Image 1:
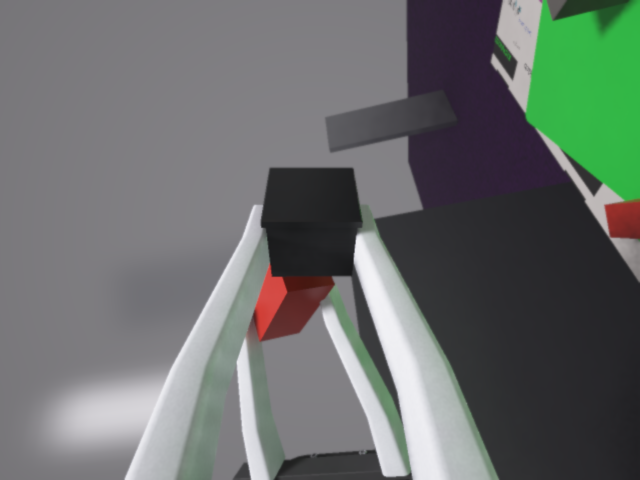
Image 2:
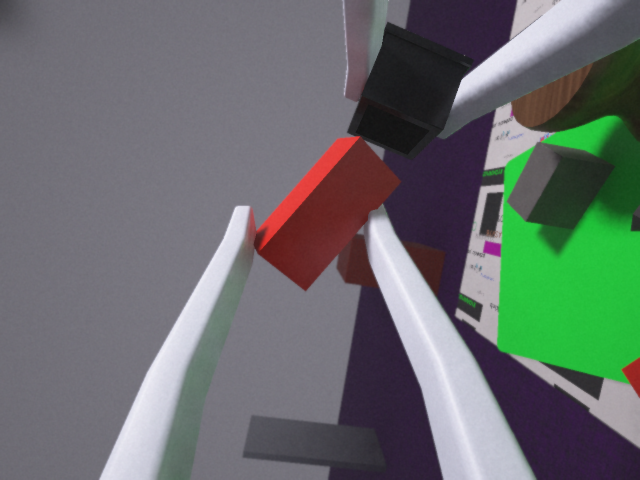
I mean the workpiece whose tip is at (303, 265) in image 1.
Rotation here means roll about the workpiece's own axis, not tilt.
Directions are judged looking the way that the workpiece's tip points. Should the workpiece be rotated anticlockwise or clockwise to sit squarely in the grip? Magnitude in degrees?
Anticlockwise, 21°
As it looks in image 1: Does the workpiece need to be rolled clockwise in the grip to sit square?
Yes
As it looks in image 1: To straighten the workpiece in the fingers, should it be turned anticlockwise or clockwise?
Clockwise
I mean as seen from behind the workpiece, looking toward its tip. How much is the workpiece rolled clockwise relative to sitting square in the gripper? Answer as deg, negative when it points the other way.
+21
